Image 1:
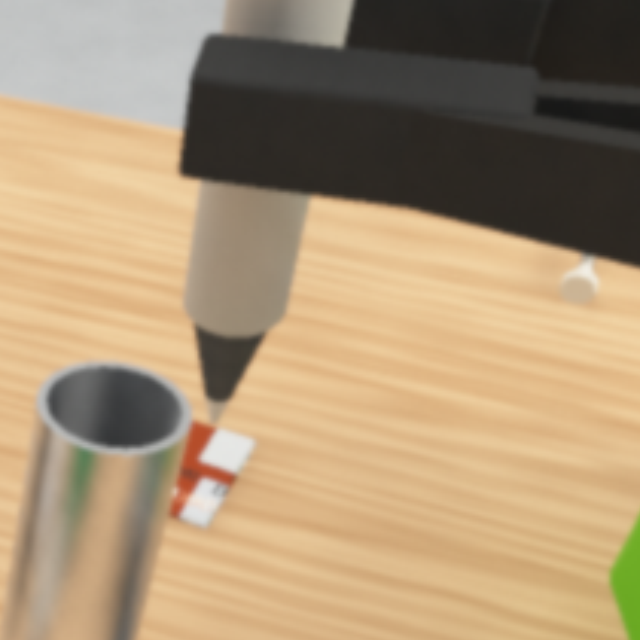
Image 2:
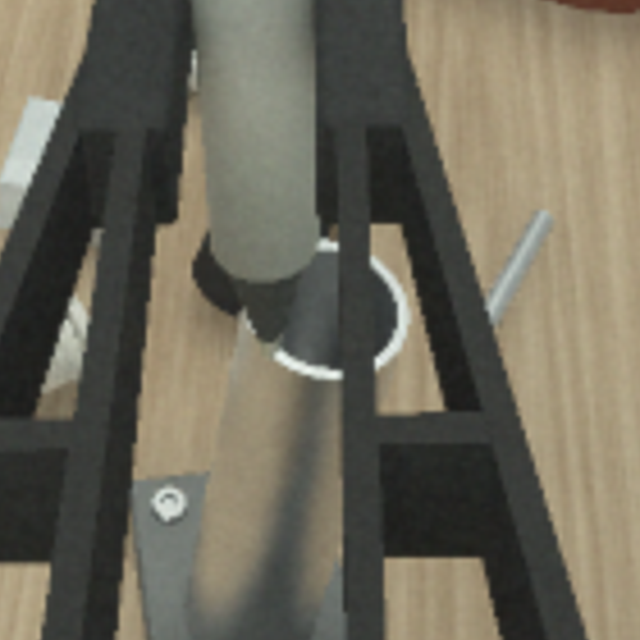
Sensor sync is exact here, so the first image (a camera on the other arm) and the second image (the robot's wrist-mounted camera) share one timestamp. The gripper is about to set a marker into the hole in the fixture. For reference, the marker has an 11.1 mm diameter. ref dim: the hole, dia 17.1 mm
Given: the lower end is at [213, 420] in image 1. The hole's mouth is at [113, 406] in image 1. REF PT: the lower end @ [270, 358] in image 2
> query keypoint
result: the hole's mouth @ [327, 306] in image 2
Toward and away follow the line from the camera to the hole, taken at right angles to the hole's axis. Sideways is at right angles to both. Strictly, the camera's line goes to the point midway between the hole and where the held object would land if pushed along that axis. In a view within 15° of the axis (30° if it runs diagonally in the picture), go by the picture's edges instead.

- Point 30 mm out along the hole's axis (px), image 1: [155, 200]
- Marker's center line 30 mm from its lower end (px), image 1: [248, 224]
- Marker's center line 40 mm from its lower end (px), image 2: [257, 85]
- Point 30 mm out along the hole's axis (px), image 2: [371, 133]
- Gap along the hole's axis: 7 mm
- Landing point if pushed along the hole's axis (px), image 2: [262, 394]
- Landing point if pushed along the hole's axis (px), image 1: [202, 463]

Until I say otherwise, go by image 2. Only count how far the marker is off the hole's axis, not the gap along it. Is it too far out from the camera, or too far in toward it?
Too far in toward the camera, 14 mm.

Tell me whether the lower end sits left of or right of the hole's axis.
Left

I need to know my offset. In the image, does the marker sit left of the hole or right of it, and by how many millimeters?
Left of it, 5 mm

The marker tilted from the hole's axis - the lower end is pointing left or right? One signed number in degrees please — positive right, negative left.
9.8

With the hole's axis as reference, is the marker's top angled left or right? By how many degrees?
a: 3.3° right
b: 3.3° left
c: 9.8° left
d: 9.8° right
c

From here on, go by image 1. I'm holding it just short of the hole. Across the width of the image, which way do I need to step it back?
To the left.

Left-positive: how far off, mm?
-12 mm

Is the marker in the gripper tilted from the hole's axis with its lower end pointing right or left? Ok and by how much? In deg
Right, 3.4°

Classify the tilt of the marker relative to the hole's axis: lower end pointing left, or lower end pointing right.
Right
